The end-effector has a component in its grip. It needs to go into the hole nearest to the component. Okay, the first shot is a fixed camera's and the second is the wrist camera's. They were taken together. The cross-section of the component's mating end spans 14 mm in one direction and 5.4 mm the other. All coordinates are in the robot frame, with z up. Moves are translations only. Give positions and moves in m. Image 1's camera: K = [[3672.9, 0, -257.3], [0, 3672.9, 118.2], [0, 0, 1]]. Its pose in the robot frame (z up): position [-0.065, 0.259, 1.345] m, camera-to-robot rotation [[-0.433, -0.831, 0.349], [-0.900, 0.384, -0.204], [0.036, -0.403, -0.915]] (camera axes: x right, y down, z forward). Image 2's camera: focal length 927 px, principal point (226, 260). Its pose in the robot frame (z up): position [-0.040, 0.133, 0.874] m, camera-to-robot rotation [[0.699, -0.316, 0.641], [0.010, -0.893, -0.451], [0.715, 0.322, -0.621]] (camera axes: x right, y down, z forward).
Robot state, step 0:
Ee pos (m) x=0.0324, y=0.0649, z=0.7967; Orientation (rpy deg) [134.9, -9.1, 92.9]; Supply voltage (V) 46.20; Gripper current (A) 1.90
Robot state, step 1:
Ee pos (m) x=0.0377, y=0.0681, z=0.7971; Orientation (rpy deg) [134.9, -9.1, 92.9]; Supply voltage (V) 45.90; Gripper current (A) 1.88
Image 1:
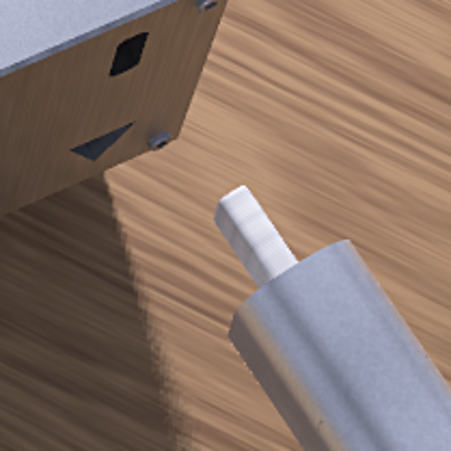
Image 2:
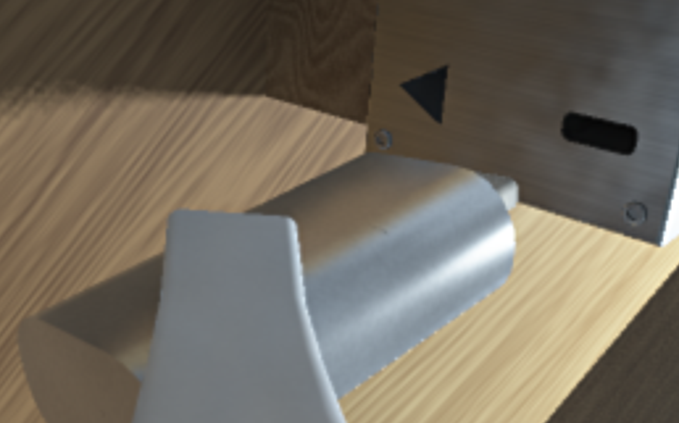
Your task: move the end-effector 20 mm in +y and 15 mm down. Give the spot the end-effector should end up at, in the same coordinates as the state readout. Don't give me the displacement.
x=0.0377, y=0.0881, z=0.7821
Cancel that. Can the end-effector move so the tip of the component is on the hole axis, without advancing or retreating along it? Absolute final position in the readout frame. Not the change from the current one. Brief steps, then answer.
Now at x=0.0377, y=0.0681, z=0.7971
Move by x=0.0000, y=0.0048, z=0.0070
x: 0.0377 + 0.0000 = 0.0377
y: 0.0681 + 0.0048 = 0.0729
z: 0.7971 + 0.0070 = 0.8041
Final answer: x=0.0377, y=0.0729, z=0.8041
